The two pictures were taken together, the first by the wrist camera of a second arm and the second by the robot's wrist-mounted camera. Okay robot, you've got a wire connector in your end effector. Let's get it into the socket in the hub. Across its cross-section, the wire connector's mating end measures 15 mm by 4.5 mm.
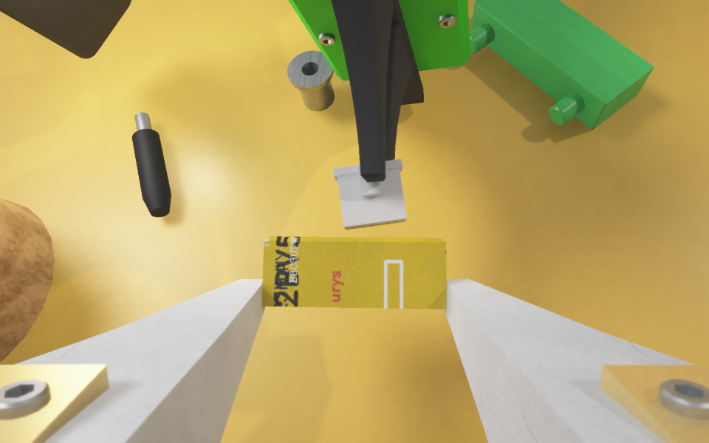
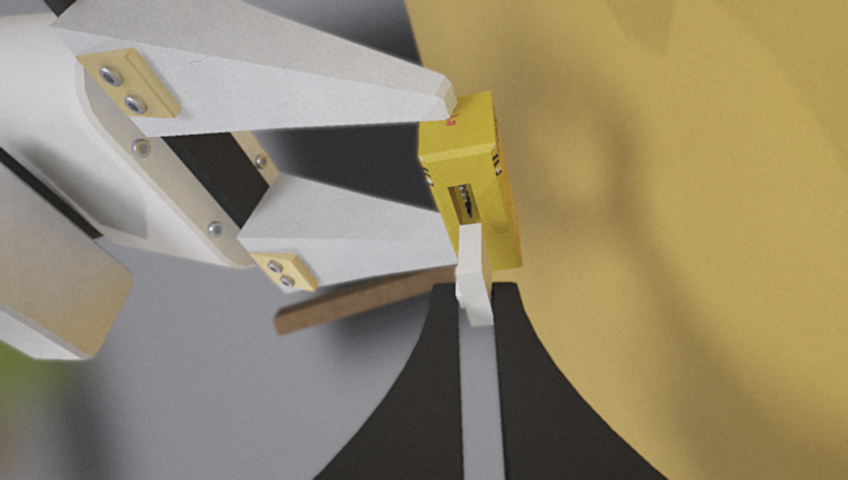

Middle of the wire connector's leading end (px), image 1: x=375, y=224
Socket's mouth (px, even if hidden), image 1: x=337, y=239
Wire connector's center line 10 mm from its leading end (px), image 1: x=369, y=184
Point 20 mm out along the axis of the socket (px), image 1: x=338, y=158
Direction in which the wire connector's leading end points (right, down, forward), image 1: [0.13, 0.98, -0.13]
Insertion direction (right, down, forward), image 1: [-0.01, 0.99, -0.15]
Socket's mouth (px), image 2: x=466, y=209
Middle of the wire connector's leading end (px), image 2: x=476, y=248
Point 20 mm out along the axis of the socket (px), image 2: x=469, y=290
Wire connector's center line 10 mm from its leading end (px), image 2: x=476, y=283
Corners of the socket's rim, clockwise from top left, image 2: x=447, y=187, x=470, y=183, x=484, y=229, x=462, y=232
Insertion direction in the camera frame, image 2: [0.01, -0.79, 0.61]
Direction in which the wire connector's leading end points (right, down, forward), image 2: [0.07, -0.70, 0.71]
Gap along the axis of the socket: 4 mm
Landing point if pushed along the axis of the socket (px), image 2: x=476, y=235
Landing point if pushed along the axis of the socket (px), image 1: x=375, y=239
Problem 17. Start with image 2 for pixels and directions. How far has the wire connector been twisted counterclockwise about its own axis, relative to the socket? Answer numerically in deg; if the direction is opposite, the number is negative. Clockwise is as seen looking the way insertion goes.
-0.7
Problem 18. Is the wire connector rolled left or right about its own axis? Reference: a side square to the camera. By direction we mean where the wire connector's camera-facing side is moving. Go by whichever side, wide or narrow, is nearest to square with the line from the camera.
Left
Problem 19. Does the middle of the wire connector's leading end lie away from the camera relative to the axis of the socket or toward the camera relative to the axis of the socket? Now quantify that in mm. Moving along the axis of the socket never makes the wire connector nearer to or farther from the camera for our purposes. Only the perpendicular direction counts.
Away, 9 mm
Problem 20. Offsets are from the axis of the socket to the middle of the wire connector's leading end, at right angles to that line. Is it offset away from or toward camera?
Away
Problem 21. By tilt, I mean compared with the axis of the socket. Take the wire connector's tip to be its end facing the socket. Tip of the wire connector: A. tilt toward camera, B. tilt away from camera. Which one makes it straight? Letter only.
A
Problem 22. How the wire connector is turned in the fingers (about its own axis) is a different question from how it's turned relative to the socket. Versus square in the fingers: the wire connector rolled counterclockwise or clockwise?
Counterclockwise
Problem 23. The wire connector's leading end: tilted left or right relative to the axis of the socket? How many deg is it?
Right, 2.6 deg
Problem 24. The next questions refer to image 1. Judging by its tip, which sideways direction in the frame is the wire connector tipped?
Right
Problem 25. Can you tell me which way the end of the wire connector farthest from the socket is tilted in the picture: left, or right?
Left
